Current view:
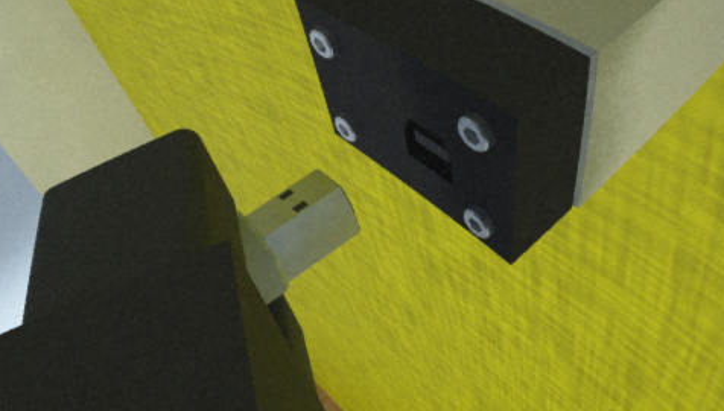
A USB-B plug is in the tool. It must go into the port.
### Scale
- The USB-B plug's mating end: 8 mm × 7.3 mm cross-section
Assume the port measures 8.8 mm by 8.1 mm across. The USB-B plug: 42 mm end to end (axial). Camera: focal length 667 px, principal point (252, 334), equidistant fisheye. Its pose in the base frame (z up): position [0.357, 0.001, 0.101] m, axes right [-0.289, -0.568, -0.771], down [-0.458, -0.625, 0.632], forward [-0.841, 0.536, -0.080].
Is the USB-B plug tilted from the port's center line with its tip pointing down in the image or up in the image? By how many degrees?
down, 4.1 deg

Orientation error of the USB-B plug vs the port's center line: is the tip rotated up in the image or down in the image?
down

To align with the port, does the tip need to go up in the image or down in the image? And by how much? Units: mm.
down, 2.4 mm

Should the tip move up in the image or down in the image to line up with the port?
down

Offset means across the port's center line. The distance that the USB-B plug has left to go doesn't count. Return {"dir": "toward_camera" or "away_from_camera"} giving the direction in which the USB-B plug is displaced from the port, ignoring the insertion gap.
{"dir": "away_from_camera"}

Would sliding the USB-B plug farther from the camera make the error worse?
Yes

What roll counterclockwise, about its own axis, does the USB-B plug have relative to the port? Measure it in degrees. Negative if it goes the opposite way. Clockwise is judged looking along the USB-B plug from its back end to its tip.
10.9

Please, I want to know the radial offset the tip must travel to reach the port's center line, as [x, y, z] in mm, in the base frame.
[0.0, -3.0, 0.0]

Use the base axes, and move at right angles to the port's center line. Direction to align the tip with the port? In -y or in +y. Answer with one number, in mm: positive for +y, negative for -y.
-3.0

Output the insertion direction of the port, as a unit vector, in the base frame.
[0.00, 0.00, -1.00]

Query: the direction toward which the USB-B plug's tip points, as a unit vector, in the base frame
[-0.02, -0.07, -1.00]

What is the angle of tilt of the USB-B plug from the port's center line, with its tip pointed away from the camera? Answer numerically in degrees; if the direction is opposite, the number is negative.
-1.5

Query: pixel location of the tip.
(337, 197)

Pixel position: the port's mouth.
(427, 149)

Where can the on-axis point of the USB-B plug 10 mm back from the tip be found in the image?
(275, 239)

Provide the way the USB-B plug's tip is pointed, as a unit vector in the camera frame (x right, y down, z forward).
[0.82, -0.57, 0.06]

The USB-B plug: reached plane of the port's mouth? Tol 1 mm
no

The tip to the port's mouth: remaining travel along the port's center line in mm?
13.7 mm

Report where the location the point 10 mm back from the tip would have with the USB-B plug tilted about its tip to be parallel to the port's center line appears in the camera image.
(278, 244)

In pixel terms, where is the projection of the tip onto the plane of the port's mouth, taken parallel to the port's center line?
(412, 138)

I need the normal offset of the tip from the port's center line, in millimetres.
3.0 mm
